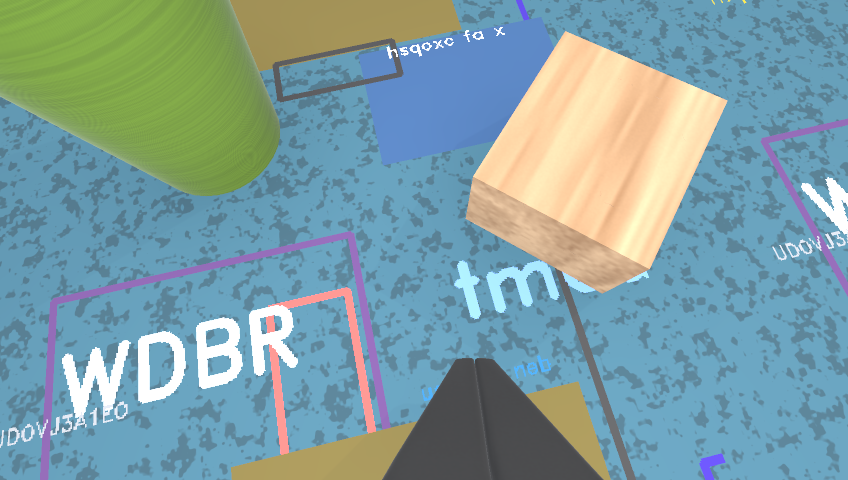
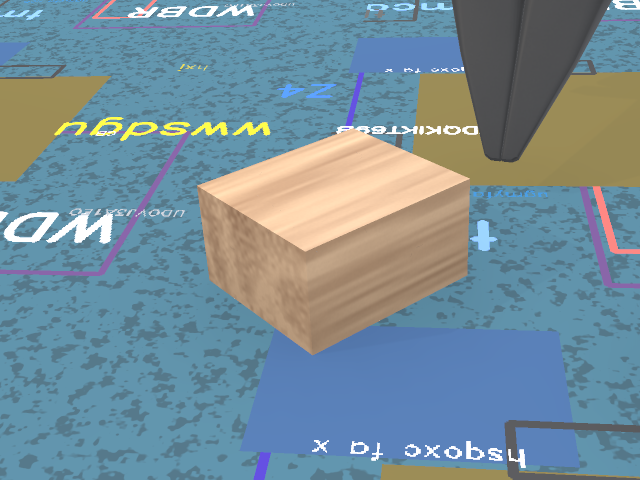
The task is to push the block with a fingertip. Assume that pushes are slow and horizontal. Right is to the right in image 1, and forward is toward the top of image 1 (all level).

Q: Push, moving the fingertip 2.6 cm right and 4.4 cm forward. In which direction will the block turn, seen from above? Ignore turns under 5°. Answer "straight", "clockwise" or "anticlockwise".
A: straight
